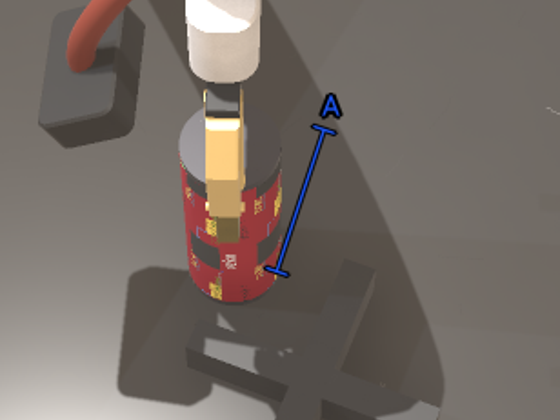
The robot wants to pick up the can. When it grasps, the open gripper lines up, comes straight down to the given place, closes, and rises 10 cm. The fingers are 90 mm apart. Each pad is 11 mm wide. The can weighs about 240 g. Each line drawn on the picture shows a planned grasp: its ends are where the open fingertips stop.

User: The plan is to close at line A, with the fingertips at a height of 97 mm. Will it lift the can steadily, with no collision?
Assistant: No.
